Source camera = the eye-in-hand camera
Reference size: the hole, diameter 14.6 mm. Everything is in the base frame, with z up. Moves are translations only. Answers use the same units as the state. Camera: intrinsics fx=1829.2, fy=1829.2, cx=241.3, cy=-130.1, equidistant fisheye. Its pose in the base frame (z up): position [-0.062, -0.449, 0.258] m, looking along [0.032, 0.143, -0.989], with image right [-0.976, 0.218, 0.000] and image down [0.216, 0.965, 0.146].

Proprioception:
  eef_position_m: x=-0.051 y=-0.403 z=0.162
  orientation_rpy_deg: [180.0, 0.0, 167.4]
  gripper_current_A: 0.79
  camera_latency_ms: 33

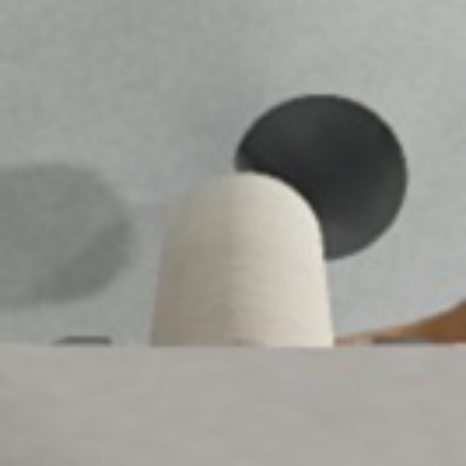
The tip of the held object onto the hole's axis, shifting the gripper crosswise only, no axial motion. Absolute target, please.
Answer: x=-0.058 y=-0.404 z=0.162

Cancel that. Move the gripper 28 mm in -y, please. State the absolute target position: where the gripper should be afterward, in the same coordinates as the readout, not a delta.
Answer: x=-0.051 y=-0.431 z=0.162
